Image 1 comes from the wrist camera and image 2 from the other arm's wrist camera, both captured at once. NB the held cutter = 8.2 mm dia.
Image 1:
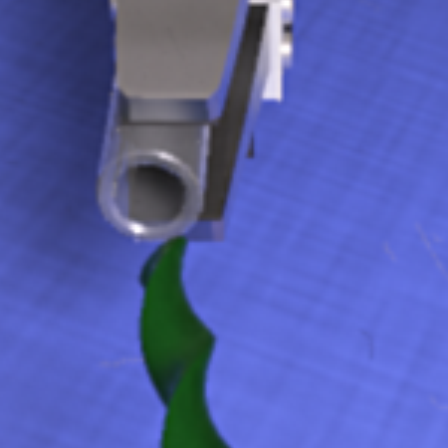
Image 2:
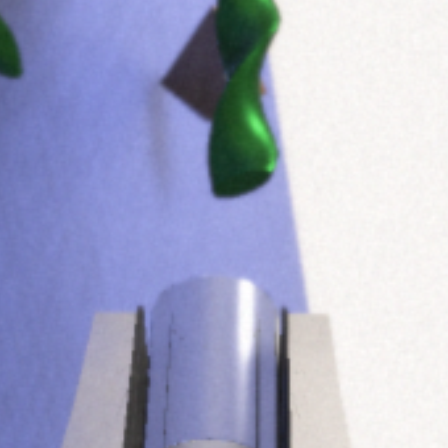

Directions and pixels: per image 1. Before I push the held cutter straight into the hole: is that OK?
No. Swing the held cutter's tail end 10° to the left and 3° away from the viewer, pivoting on its leading end. Move the held cutter 2.5 mm to the left and 3.1 mm away from the viewer. Then push it straight in.
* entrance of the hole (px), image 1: (149, 199)
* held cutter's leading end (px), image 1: (163, 262)
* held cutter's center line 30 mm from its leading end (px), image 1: (195, 434)
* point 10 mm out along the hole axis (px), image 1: (142, 247)
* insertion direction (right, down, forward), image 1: [0.02, -0.73, 0.69]
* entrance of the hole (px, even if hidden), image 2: (215, 315)
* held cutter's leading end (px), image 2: (241, 184)
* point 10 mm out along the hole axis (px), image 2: (217, 246)
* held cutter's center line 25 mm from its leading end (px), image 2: (248, 17)
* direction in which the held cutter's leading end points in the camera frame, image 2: [-0.03, 0.84, -0.54]
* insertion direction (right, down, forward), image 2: [-0.01, 0.73, -0.68]
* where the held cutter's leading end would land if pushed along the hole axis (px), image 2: (240, 296)
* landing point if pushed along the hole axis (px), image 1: (172, 180)
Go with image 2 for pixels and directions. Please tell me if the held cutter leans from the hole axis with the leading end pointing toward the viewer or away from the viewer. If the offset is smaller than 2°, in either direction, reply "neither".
away
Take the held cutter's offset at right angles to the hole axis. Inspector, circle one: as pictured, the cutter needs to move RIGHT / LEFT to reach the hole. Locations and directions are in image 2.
Left
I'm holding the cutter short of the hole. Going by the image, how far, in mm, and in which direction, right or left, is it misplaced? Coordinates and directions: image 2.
2.6 mm, right
